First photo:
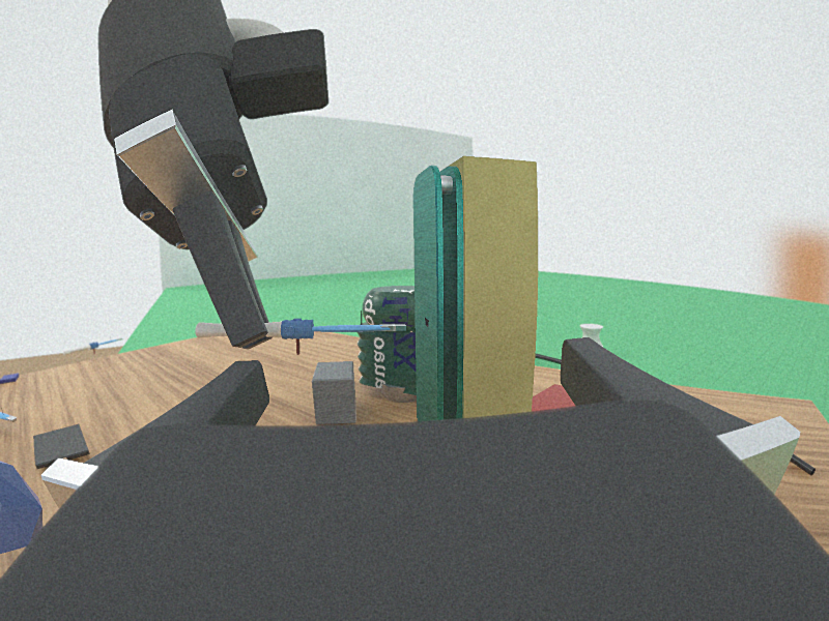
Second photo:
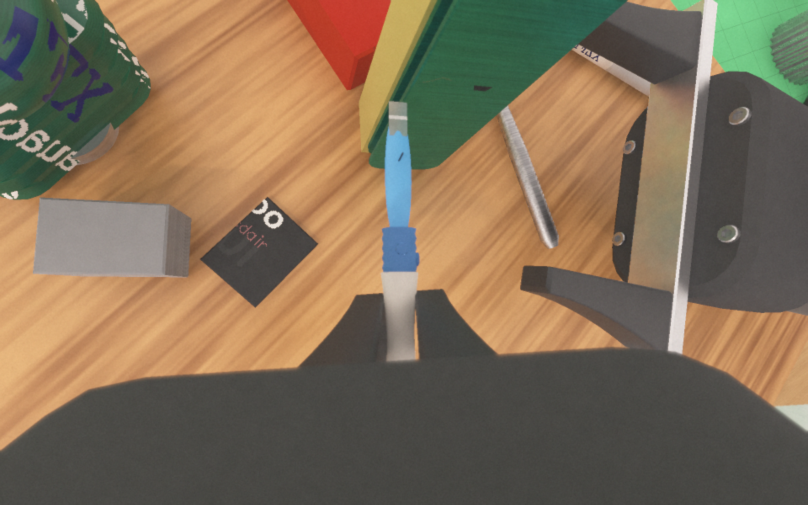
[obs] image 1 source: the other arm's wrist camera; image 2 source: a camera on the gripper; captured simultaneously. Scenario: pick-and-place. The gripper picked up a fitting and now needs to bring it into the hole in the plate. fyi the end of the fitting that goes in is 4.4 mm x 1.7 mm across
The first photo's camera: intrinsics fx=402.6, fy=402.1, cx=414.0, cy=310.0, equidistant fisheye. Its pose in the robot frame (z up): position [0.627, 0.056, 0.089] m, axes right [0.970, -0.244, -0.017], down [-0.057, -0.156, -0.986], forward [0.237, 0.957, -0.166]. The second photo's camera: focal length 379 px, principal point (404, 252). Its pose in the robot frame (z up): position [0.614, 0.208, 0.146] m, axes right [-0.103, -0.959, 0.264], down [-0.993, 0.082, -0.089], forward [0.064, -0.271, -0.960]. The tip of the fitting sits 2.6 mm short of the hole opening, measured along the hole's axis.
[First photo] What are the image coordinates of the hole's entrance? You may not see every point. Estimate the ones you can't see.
(426, 322)
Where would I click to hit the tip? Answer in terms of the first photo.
(405, 327)
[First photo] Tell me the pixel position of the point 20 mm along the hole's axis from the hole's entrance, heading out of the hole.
(355, 326)
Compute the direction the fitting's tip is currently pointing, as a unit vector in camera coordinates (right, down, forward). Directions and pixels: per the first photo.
[0.99, -0.01, 0.15]
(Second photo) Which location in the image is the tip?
(397, 103)
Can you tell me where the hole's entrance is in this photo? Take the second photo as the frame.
(481, 88)
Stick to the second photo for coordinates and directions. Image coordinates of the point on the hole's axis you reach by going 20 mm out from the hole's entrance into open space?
(487, 170)
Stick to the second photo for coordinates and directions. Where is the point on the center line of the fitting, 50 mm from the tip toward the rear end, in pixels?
(400, 315)
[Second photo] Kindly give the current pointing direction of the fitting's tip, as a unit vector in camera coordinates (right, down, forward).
[-0.02, -0.99, 0.12]
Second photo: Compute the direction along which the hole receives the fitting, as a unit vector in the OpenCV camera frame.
[-0.06, -1.00, 0.08]
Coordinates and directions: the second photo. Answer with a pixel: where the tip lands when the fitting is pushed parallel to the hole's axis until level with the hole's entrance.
(396, 93)
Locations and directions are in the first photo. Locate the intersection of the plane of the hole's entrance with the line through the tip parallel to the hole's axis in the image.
(413, 327)
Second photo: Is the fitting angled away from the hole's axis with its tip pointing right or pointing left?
right
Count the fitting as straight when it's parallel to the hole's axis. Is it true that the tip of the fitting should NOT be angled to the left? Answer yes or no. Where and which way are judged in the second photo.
no
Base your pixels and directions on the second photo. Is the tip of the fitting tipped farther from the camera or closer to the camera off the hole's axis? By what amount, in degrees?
farther, 3 degrees
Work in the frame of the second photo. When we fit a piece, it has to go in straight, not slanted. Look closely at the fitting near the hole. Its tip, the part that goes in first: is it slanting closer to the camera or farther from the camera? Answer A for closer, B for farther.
B
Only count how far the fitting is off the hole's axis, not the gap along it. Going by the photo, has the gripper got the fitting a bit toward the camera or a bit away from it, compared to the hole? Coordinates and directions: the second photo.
A bit toward the camera, 3 mm.
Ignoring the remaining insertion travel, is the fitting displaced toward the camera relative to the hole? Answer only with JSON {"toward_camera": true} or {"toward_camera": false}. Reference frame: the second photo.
{"toward_camera": true}
